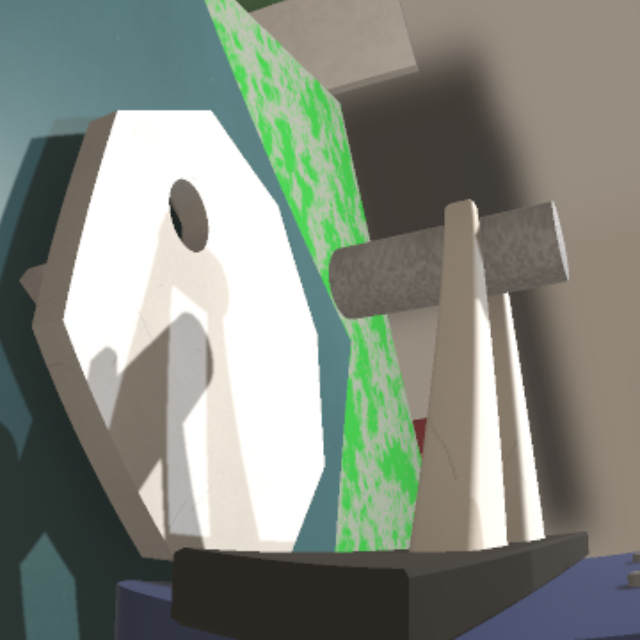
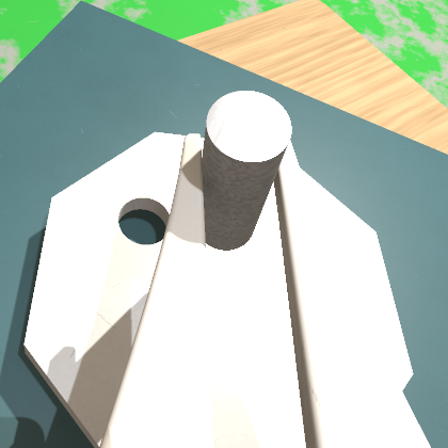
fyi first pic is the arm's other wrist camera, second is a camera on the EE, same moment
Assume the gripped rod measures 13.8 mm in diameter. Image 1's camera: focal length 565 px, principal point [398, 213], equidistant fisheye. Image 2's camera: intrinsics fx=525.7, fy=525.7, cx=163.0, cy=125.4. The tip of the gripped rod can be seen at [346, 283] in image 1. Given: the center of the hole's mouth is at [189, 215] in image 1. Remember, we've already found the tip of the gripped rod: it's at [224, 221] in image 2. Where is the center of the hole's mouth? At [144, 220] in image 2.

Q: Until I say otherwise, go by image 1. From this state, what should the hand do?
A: Tilt the gripped rod's tail end 12 degrees to the far side, pivoting on its leading end. Move the gripped rod 20 mm toward the top of the picture and 4 mm to the near side. Then slide it straight in.
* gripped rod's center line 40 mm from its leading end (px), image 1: [556, 241]
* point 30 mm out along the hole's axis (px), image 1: [331, 176]
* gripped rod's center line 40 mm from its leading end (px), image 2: [248, 127]
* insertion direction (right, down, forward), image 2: [-0.16, 0.63, 0.76]
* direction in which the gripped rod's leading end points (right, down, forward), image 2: [0.00, 0.54, 0.84]
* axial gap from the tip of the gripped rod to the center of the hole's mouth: 27 mm
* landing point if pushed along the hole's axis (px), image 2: [199, 271]
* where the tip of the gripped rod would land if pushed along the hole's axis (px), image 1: [223, 310]
